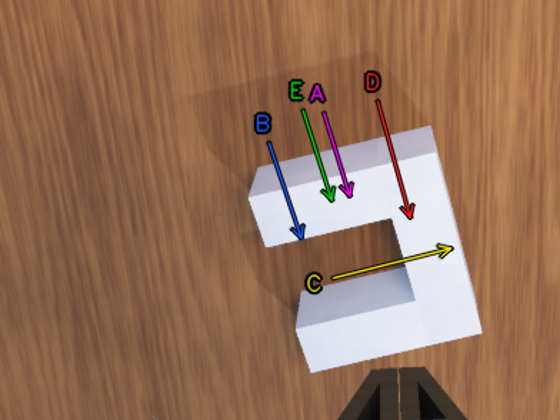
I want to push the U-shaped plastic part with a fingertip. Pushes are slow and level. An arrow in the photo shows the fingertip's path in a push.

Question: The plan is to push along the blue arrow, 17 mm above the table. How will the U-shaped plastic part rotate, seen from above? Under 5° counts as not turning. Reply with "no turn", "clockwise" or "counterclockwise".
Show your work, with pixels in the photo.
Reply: The push goes from [268, 142] to [301, 237].
In the photo, it goes mostly down.
The center of mass is at [382, 247]. Projected to the push's height, it's at [383, 251].
The push's line passes left of the center of mass.
Pushing down, left of the center of mass, turns it counterclockwise.
Answer: counterclockwise
